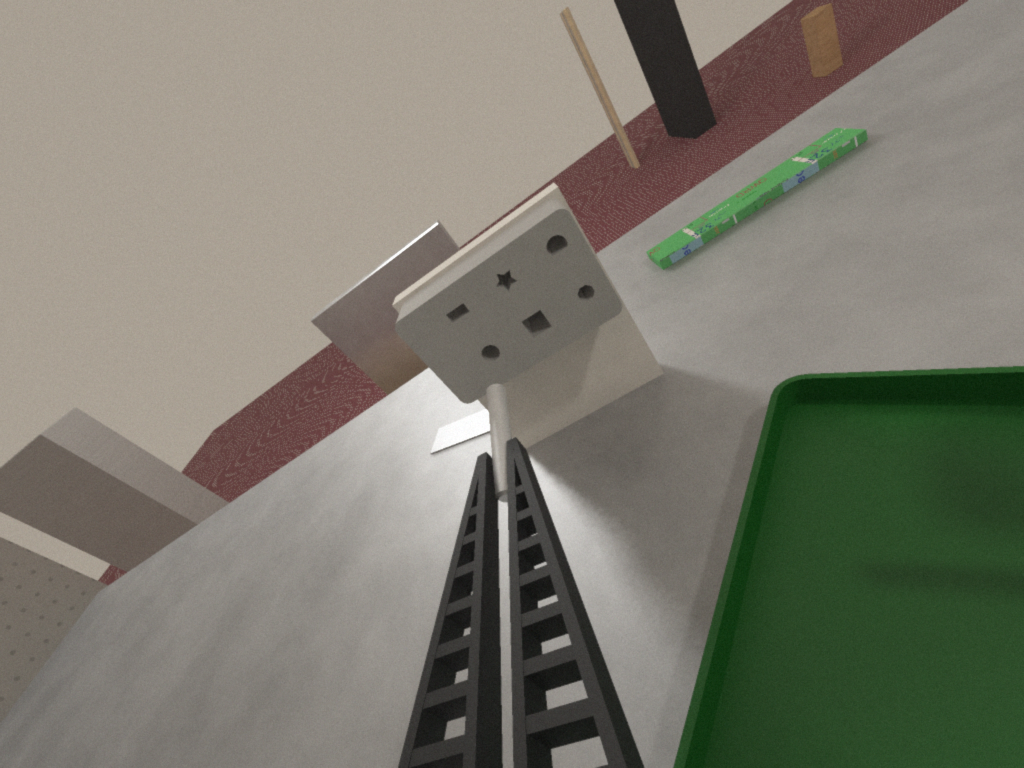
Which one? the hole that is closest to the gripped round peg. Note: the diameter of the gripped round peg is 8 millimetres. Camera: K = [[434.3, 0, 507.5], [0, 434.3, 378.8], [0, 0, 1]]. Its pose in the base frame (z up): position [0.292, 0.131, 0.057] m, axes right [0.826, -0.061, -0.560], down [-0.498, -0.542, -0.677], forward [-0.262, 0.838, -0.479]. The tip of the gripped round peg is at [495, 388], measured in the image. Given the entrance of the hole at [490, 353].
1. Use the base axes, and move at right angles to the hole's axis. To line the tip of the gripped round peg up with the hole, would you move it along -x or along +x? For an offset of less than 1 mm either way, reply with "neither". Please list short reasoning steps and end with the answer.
Move right ≈ -1.3 mm, along [0.85, 0.00, -0.53]
Move farther from the camera ≈ -1.9 mm, along [-0.53, 0.00, -0.85]
x: -1.3 × 0.85 + -1.9 × -0.53 = -0.1 mm
So: neither
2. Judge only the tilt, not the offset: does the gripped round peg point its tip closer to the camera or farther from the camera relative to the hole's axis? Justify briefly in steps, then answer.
If it were straight, the gripped round peg would be seen about 34° from end-on
It's seen about 49° from end-on
Its tail end leans 49 - 34 = 15° farther from the camera, so its tip points closer to the camera
So: Closer
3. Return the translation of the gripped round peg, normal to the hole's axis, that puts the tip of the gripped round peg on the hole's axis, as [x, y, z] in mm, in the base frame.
[-0.1, 0.0, 2.3]
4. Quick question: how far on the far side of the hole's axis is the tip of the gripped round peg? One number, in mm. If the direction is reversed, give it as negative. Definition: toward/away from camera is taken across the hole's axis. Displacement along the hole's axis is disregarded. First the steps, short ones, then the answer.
Tip at [495, 388], hole at [490, 353]
Gap along the axis ≈ 26.2 mm
Pushed straight in, it lands at [493, 356]
Its miss has a component of 3.6 px farther from the camera
Scale that way ≈ 1.89 px/mm
Offset = 3.6 / 1.89 = 1.9 mm
So: +1.9
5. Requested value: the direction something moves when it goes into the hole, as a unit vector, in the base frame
[0.00, 1.00, 0.00]
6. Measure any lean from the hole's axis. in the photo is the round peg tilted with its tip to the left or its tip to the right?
left
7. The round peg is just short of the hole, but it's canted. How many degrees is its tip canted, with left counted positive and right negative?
+2°
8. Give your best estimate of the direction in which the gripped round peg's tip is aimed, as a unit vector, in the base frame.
[0.11, 0.97, 0.23]
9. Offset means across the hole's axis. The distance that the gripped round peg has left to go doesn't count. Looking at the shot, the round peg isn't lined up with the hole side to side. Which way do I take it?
Left
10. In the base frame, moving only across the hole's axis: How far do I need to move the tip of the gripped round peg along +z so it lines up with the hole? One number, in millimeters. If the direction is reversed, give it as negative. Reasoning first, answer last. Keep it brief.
Move right ≈ -1.3 mm, along [0.85, 0.00, -0.53]
Move farther from the camera ≈ -1.9 mm, along [-0.53, 0.00, -0.85]
z: -1.3 × -0.53 + -1.9 × -0.85 = 2.3 mm
So: +2.3
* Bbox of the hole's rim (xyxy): [481, 345, 499, 361]
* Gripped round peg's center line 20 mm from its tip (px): [500, 427]
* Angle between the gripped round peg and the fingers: 15°
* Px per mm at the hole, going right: 2.2
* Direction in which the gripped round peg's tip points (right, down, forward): [-0.10, -0.74, 0.67]
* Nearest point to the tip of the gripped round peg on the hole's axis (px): [492, 384]
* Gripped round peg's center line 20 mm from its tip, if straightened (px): [497, 418]
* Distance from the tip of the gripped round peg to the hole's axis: 2.3 mm
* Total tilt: 15°
